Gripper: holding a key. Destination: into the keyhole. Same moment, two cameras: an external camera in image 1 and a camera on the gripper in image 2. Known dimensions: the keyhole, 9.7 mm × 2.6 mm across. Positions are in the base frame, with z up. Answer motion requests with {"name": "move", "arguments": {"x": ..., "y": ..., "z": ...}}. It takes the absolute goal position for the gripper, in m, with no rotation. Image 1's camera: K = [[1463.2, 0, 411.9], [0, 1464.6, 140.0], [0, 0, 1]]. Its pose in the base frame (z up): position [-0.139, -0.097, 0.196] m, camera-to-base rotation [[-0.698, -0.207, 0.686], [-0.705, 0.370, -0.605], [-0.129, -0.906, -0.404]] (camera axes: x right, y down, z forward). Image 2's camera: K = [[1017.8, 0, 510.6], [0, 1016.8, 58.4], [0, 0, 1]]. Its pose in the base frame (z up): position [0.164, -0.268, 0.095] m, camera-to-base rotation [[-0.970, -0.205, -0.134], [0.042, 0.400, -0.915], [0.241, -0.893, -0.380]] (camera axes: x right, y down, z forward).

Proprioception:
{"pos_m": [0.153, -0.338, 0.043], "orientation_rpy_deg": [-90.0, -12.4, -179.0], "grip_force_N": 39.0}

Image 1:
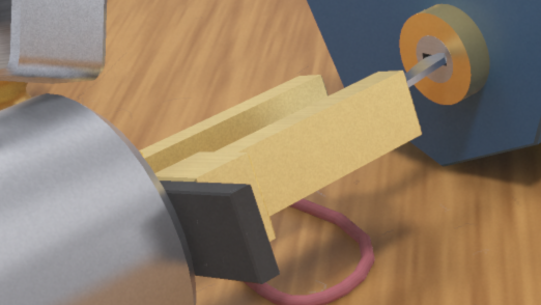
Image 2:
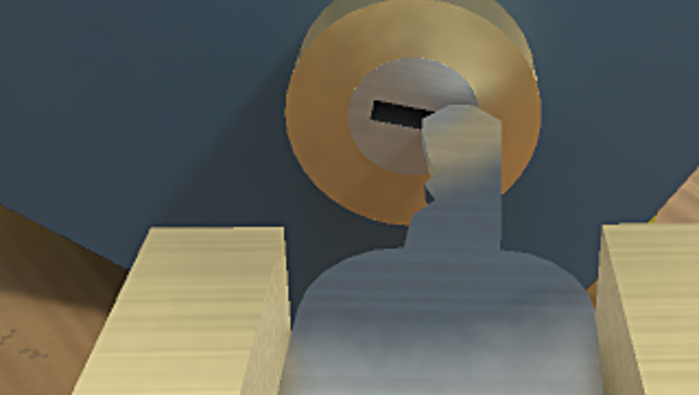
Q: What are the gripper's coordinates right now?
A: [0.153, -0.338, 0.043]
